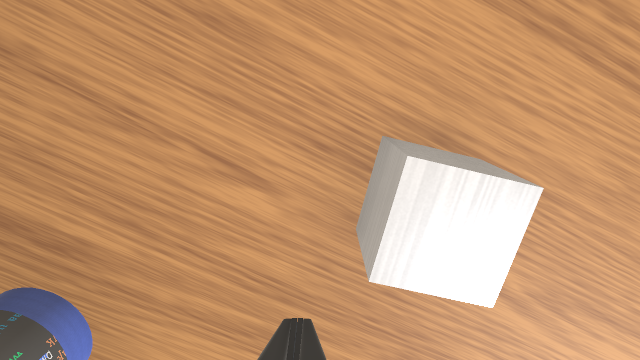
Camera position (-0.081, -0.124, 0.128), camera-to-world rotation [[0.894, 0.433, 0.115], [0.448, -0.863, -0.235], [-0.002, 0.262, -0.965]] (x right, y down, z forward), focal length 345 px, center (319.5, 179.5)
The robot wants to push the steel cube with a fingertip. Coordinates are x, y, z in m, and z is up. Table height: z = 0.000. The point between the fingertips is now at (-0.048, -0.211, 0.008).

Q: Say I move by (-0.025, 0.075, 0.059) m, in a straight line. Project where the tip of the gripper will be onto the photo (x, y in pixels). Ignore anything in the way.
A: (327, 169)

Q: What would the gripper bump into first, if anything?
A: Nothing
